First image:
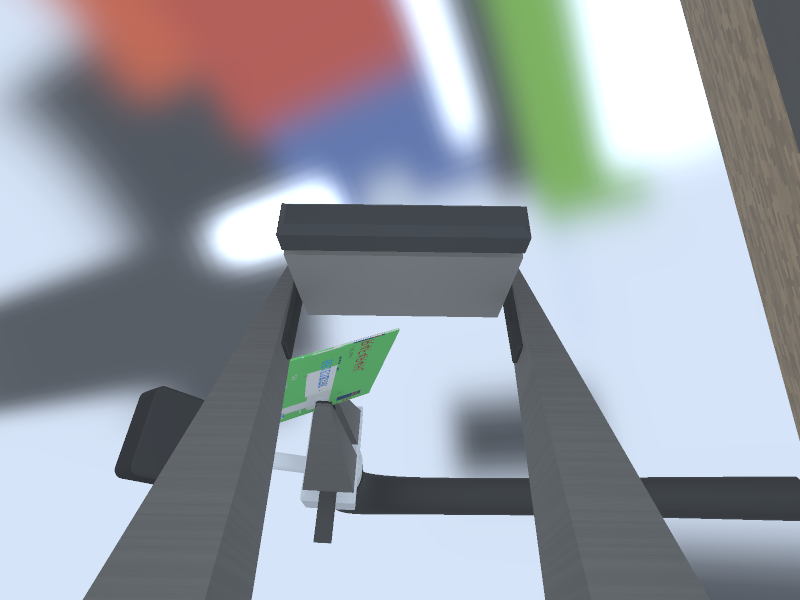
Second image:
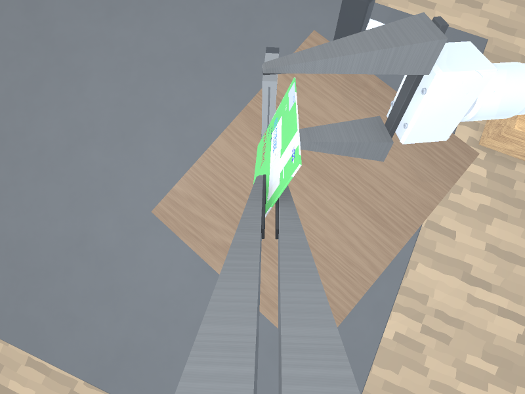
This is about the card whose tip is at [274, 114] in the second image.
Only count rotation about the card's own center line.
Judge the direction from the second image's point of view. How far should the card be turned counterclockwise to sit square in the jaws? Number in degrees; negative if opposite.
25
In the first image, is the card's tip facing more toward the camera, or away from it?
Toward
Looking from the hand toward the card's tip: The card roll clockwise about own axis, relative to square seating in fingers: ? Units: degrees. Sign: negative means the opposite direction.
25
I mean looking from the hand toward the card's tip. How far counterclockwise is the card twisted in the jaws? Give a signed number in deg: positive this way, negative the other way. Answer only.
-25
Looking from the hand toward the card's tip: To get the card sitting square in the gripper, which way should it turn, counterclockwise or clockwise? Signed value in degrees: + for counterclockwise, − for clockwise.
25
